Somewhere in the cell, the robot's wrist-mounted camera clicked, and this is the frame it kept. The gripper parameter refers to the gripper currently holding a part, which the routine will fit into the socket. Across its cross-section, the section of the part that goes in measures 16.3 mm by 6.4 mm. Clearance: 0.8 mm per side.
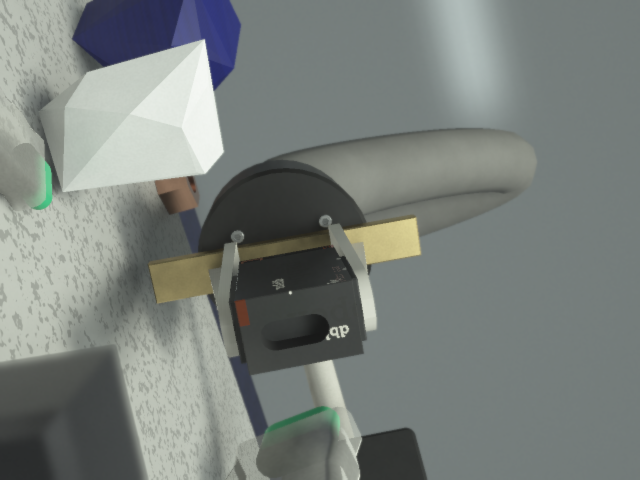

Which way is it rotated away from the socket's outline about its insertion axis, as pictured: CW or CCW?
CCW

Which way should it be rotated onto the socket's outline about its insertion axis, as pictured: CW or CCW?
CW

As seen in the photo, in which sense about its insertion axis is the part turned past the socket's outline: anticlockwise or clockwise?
anticlockwise

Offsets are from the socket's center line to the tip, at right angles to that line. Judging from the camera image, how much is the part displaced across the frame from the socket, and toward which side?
1.7 mm toward the left

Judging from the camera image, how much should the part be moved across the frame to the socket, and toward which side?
1.7 mm toward the right

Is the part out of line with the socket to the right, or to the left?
left

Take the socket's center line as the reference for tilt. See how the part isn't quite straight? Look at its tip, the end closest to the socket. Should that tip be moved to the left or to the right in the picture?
Left

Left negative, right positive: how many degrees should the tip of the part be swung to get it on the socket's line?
-10°

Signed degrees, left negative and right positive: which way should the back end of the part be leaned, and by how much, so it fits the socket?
+10°

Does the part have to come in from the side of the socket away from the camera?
Yes

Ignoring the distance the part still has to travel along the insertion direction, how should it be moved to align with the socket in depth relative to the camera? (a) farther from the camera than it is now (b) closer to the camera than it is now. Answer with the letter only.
b
